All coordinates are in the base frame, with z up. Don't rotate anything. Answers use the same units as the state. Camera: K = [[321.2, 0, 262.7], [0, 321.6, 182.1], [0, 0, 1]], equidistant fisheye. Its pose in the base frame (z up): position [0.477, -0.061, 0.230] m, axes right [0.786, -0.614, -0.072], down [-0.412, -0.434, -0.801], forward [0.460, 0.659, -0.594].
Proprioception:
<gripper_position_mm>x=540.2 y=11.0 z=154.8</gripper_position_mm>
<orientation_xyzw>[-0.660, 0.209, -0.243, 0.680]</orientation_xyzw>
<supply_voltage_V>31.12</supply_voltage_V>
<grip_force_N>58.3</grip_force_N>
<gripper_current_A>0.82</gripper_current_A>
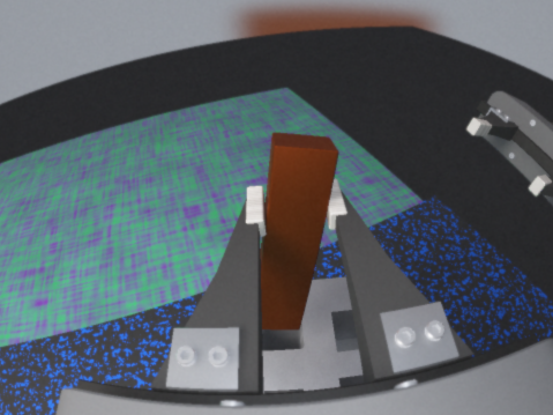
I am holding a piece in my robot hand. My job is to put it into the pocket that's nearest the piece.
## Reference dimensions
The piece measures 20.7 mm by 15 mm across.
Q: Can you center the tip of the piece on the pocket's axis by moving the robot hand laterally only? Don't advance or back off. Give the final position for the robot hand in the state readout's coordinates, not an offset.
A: x=544.0 y=13.2 z=154.8
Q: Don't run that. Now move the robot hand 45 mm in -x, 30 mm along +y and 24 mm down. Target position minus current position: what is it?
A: x=-45.0 y=30.0 z=-24.0
